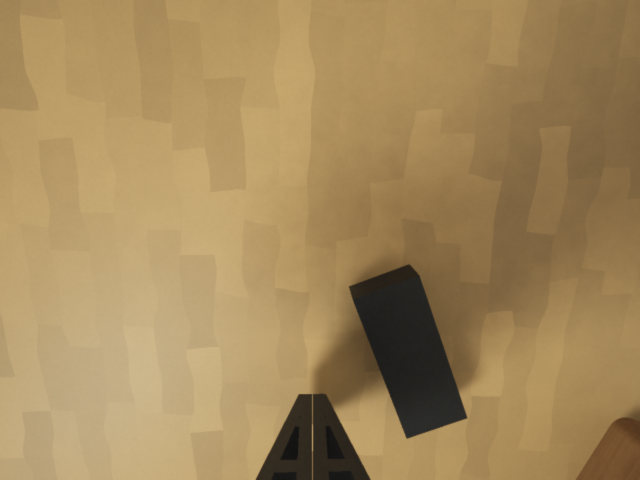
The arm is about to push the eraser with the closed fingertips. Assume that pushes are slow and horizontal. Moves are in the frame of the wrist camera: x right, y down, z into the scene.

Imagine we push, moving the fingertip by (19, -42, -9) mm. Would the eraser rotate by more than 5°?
Yes.

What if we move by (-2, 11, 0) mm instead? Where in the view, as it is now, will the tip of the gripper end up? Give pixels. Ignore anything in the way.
(305, 446)
